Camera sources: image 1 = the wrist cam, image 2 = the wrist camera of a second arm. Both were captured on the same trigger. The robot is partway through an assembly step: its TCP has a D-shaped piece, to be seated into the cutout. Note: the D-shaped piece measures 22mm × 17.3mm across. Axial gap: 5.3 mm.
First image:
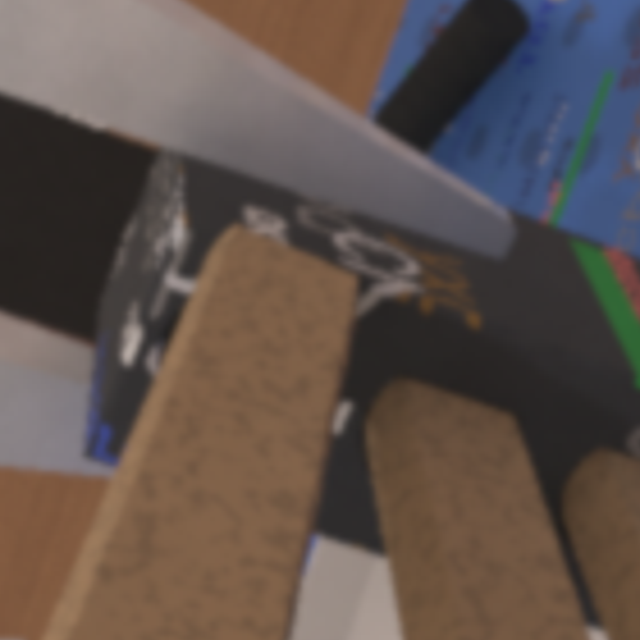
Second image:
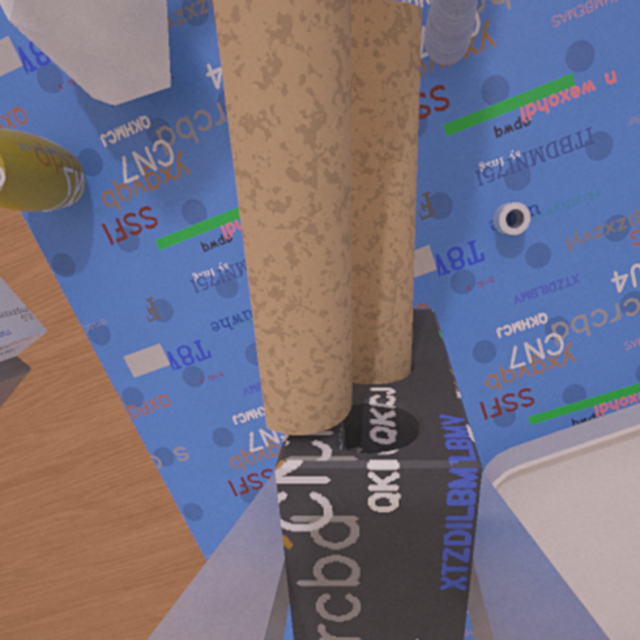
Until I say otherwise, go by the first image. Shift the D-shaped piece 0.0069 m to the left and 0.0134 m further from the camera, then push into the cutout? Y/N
No. Tilt the D-shaped piece's back end 9° to the right and 2° further from the camera, pivoting on its tip. Then make that move, and slide it straight in.
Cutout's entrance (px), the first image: (237, 365)
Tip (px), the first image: (280, 289)
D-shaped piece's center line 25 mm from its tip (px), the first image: (258, 360)
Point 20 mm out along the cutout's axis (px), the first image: (240, 428)
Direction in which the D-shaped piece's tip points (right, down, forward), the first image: [0.16, -0.44, 0.88]
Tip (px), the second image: (302, 402)
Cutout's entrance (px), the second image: (370, 423)
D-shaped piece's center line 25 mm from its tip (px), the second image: (294, 299)
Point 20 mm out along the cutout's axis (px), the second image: (369, 340)
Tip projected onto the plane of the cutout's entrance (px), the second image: (303, 423)
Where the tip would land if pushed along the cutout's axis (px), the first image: (278, 274)

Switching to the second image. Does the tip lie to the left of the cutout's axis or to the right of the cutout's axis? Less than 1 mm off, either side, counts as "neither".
Left

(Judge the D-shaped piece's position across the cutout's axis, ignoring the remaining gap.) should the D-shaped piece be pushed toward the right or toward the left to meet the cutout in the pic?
toward the right
